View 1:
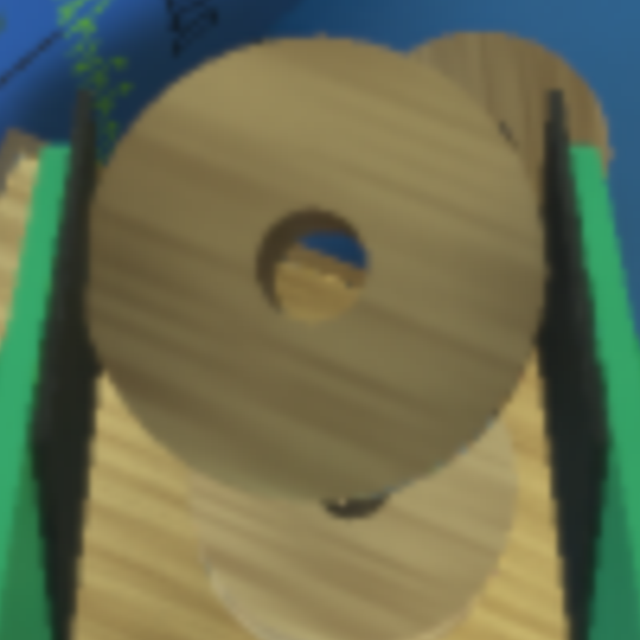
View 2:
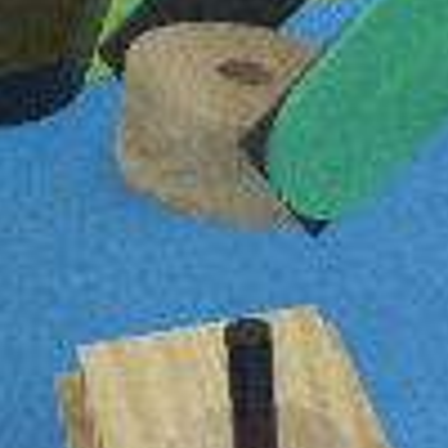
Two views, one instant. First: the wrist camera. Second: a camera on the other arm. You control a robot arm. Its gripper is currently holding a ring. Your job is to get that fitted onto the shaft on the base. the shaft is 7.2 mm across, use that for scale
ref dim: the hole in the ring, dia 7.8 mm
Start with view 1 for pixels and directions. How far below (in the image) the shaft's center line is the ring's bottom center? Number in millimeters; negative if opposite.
-2.5
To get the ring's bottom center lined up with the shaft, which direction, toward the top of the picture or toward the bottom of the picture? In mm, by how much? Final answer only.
Down, 2.5 mm
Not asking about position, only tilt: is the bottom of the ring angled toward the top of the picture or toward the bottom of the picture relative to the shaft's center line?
Up
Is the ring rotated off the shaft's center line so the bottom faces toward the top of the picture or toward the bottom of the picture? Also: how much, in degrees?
Up, 12°
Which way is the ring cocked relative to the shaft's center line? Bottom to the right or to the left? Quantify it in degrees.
Right, 4°
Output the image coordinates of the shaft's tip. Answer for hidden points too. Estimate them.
x=356, y=414
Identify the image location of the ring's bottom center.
x=327, y=283
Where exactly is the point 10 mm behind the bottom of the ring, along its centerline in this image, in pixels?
x=316, y=270
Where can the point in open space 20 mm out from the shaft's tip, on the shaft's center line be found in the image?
x=360, y=351
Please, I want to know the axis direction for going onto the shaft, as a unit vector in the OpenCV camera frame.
[0.00, 0.38, 0.92]
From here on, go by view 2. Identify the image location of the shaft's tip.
x=247, y=330
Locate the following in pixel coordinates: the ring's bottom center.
x=231, y=168
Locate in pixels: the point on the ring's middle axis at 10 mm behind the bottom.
x=242, y=101
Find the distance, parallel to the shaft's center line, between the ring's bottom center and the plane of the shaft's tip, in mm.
30.0 mm
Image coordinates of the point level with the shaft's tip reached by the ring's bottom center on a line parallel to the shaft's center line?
x=244, y=345
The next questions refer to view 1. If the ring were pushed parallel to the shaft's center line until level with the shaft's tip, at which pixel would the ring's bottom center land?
x=326, y=386
